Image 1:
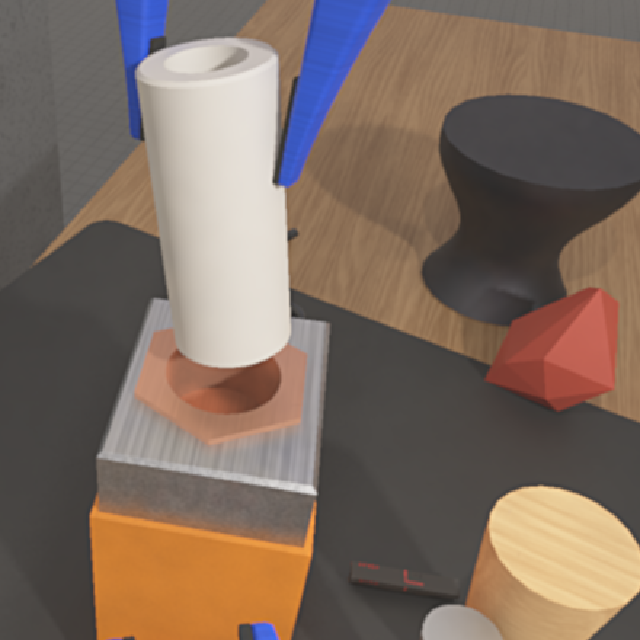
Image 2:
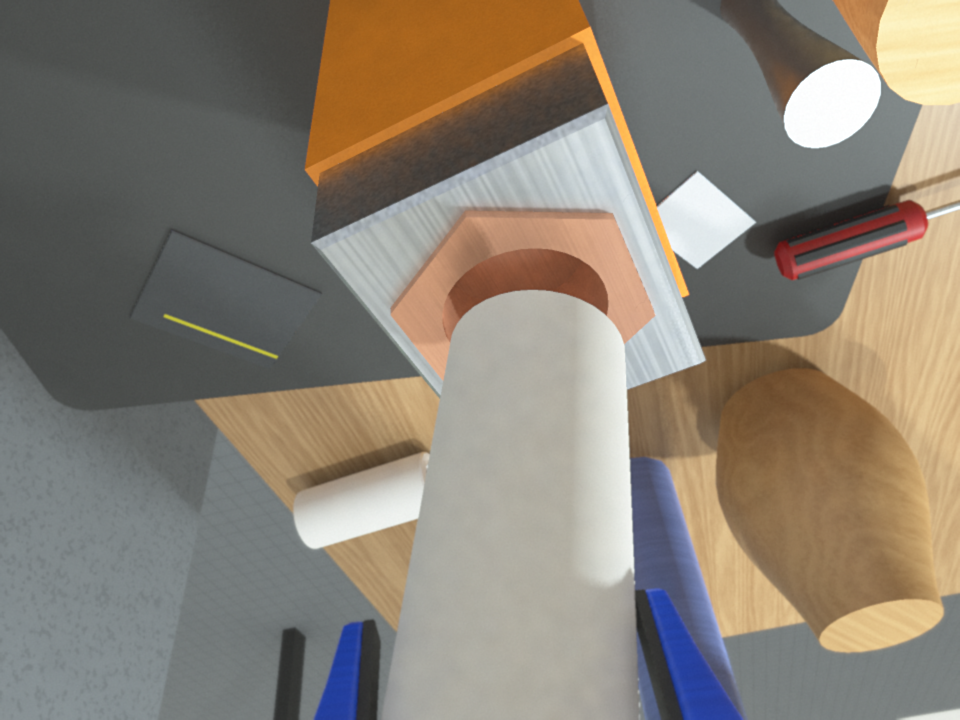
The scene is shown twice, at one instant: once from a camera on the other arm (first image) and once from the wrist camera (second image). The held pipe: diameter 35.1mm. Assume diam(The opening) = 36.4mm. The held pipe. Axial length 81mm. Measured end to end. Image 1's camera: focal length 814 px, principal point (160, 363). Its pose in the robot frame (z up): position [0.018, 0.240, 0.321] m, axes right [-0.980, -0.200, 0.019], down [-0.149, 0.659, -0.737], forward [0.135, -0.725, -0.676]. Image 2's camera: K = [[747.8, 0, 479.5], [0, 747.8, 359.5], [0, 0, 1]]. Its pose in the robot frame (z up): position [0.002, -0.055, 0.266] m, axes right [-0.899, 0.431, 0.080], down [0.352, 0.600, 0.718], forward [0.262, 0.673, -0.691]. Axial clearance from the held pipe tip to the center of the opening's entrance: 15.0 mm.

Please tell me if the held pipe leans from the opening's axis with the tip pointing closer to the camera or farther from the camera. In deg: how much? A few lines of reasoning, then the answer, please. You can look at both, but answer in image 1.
If it were straight, the held pipe would be seen about 50° from end-on
It's seen about 55° from end-on
Its back end leans 55 - 50 = 5° farther from the camera, so its tip points closer to the camera
Answer: closer, 5°
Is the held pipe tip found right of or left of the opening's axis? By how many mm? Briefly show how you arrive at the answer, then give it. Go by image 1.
Tip at (232, 332), opening at (223, 372)
Gap along the axis ≈ 15.0 mm
Pushed straight in, it lands at (228, 368)
Its miss has a component of 4.7 px right
Scale that way ≈ 3.19 px/mm
Offset = 4.7 / 3.19 = 1.5 mm
Answer: right, 1.5 mm
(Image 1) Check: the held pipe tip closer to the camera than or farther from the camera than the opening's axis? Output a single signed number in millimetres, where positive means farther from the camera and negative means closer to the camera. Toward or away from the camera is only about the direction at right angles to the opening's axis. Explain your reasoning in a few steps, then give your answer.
Image 1: tip at (232, 332), opening at (223, 372)
Image 2: tip at (536, 356), opening at (525, 315)
Let g be the gap along the axis, d the offset away from image 1's camera, and s the offset to the right in image 1
s ≈ 1.5 mm
In image 1 it looks 12.5 mm out along the axis: 0.73 g + 0.68 d = 12.5
In image 2 it looks 8.5 mm out along the axis: 0.69 g - 0.68 d - 0.25 s = 8.5
Solving: g = 15.1 mm, d = 2.2 mm
Answer: 2.2
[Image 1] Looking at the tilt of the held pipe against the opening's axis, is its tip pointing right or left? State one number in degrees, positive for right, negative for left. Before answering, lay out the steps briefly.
Tip at (232, 332)
50 mm back along its center line: (217, 178)
If it were straight, that would be at (247, 186)
The difference has a component of 30.7 px left
At about 3.79 px/mm, that's 30.7 / 3.79 = 8.1 mm
Its back end leans asin(8.1 / 50) = 9° that way, so its tip points right
Answer: 9
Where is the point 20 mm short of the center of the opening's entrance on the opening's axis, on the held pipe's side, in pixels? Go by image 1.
(228, 323)
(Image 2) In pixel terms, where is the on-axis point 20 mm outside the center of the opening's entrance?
(537, 383)
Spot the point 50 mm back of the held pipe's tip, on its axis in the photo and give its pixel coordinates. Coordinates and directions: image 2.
(519, 586)
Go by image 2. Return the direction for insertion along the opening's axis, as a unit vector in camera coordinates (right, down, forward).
[-0.08, -0.72, 0.69]
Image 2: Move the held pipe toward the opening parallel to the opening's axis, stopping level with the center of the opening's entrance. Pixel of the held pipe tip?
(527, 306)
